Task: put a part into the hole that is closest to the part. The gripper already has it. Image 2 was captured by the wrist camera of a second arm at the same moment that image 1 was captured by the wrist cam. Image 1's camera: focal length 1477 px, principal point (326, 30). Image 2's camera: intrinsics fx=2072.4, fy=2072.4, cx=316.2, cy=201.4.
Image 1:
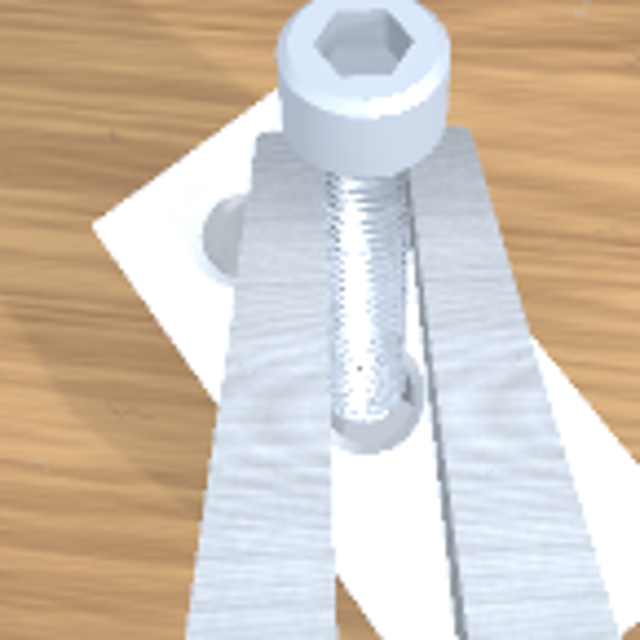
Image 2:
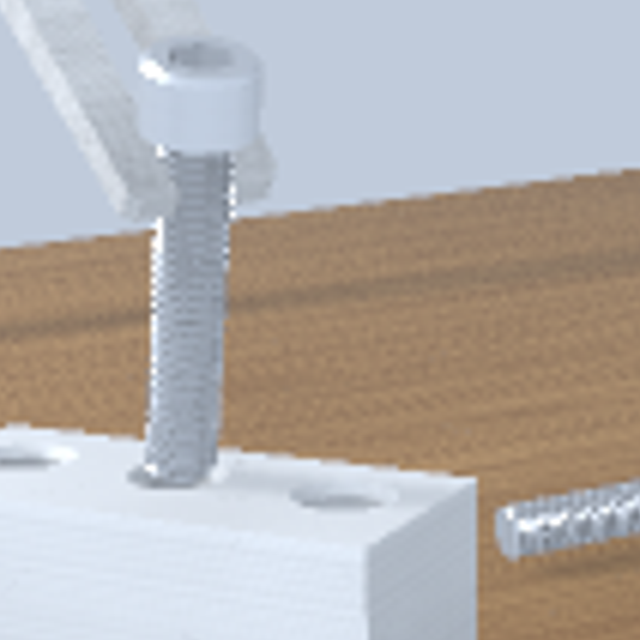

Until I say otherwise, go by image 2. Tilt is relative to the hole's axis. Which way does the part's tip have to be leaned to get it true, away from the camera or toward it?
Toward
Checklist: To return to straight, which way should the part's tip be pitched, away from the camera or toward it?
The tip should be pitched 20° toward the camera.
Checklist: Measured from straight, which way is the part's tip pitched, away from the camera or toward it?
The tip is pitched 20° away from the camera.
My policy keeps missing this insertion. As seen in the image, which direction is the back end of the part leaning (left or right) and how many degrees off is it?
Right, 3 degrees
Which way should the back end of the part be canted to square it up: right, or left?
It should be canted left.
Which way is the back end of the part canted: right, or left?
It's canted right.
